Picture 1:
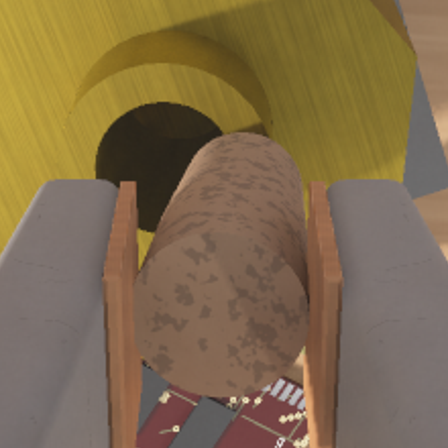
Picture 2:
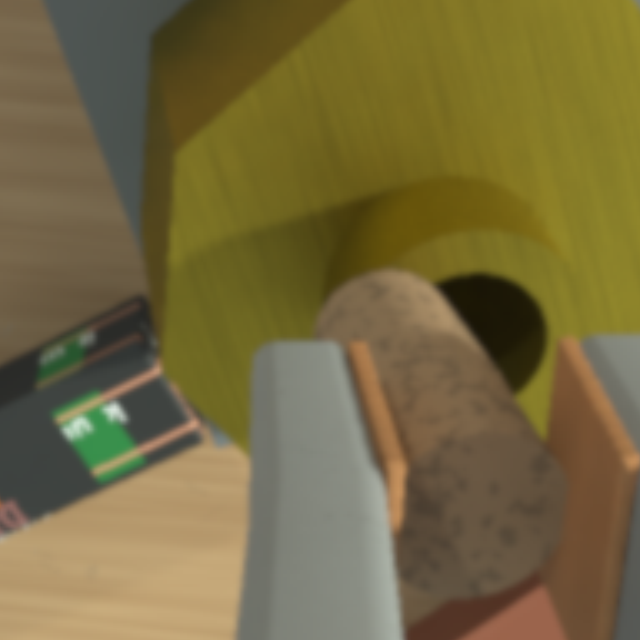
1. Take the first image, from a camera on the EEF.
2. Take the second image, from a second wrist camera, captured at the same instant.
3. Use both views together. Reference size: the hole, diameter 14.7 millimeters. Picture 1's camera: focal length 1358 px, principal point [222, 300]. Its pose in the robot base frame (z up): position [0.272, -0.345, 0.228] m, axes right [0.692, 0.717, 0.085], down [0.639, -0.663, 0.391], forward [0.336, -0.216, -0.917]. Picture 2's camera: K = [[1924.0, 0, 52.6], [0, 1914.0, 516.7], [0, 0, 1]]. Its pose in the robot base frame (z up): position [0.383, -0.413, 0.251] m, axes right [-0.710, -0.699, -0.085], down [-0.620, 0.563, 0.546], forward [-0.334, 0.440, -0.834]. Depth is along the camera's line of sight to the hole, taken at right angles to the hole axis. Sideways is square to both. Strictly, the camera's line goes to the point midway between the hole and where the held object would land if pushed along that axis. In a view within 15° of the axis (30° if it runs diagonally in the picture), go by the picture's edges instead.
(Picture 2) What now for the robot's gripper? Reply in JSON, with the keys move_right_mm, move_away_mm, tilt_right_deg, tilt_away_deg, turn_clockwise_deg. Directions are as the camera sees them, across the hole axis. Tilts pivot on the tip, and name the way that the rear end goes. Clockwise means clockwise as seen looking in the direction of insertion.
{"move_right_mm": 6.7, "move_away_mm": 5.1, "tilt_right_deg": -2, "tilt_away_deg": -2, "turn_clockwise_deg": 0}
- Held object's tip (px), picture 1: [243, 189]
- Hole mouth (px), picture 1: [165, 169]
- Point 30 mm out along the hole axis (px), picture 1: [143, 289]
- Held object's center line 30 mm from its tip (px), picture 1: [220, 306]
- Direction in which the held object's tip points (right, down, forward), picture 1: [0.08, -0.41, 0.91]
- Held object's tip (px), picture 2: [381, 332]
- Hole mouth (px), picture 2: [468, 345]
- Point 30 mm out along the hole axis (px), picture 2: [546, 511]
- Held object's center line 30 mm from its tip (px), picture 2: [466, 503]
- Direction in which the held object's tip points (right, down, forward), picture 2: [-0.08, -0.53, 0.85]
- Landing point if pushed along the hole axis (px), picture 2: [380, 329]
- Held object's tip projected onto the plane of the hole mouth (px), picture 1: [243, 187]
